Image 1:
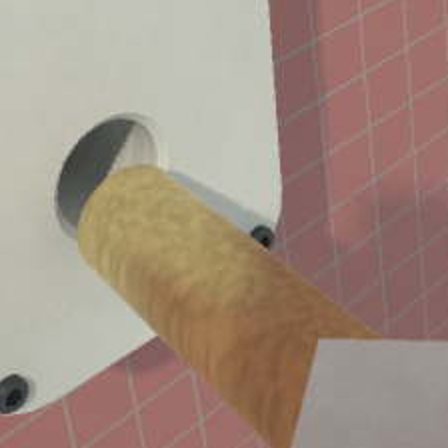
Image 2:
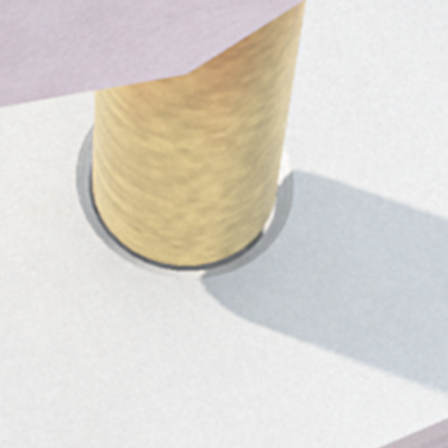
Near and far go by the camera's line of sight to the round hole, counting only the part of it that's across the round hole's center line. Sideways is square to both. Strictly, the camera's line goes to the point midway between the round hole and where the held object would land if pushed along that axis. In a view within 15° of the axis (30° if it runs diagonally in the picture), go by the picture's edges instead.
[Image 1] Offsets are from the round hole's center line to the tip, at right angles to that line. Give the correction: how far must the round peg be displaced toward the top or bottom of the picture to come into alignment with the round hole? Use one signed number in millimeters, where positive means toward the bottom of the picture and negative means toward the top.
-2.9 mm
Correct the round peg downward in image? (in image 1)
No
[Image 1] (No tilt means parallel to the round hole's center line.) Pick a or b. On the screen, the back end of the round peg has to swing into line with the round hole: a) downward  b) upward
b
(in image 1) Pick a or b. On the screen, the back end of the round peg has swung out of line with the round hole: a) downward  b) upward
a
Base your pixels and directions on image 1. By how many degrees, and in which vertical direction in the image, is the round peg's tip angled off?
3.3° up
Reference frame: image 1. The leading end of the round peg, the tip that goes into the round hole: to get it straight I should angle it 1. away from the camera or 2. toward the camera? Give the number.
2
